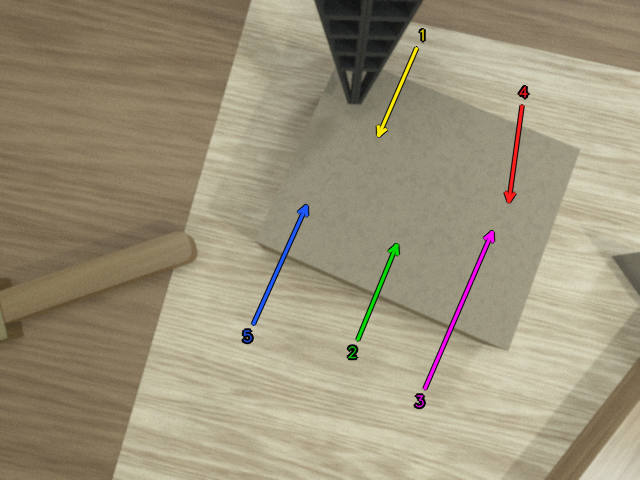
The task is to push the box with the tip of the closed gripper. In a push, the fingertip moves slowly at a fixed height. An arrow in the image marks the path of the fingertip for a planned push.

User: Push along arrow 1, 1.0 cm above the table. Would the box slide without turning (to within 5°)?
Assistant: No.
